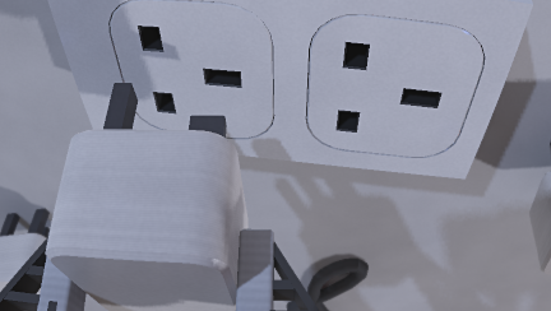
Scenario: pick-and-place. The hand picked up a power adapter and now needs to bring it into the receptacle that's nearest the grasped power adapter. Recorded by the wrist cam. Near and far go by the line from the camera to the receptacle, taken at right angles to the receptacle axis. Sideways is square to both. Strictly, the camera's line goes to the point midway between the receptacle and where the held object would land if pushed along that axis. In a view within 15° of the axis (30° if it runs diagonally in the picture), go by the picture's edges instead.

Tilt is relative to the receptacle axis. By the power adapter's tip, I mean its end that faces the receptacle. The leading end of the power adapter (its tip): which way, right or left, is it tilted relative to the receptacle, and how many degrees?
Left, 10°
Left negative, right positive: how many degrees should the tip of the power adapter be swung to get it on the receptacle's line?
10°
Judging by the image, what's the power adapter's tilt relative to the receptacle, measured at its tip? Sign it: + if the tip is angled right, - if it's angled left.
-10°
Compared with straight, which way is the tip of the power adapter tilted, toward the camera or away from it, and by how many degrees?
Toward the camera, 5°
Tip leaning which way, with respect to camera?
Toward the camera.
